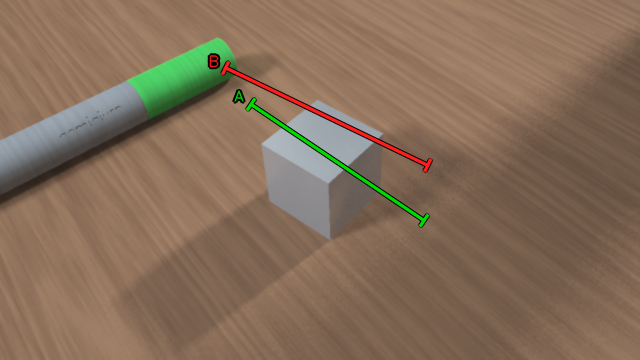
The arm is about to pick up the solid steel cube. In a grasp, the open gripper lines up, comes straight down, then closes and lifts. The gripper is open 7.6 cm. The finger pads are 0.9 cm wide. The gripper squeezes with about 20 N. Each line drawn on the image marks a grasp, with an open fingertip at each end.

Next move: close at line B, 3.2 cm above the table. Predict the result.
The fingers miss it, and close on air.
